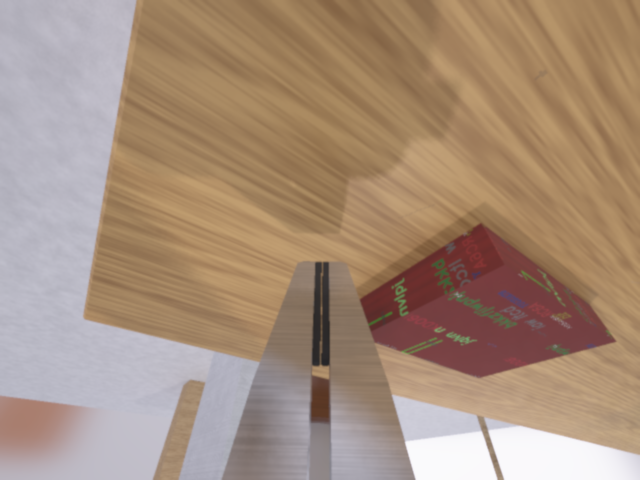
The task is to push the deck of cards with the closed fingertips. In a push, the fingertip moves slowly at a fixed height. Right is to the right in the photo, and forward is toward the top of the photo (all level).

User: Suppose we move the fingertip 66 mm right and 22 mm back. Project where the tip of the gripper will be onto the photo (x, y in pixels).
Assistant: [474, 298]

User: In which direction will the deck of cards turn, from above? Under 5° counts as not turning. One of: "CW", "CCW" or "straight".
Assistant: CW
